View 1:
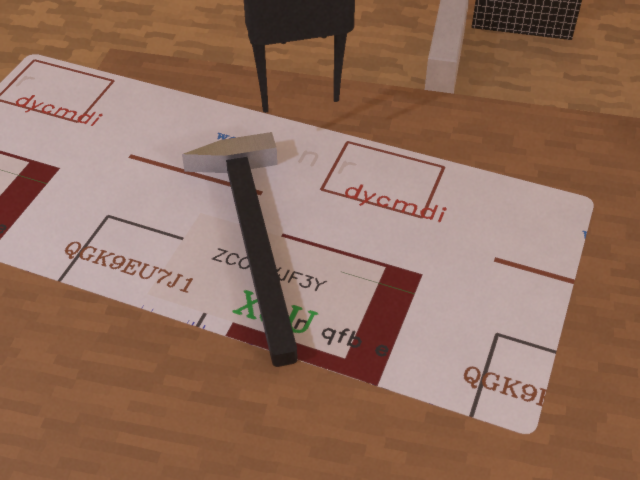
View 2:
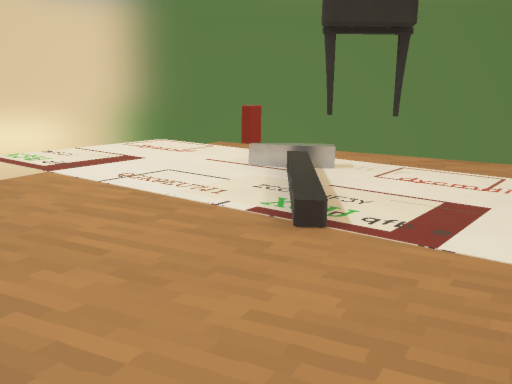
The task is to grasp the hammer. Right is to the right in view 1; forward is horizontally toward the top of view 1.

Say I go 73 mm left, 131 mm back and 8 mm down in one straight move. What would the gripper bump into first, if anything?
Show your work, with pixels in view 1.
Path of the gripper's tip: (301, 106) to (208, 219)
Height above the table: 51 mm to 43 mm
Nothing is in the way.
Answer: Nothing
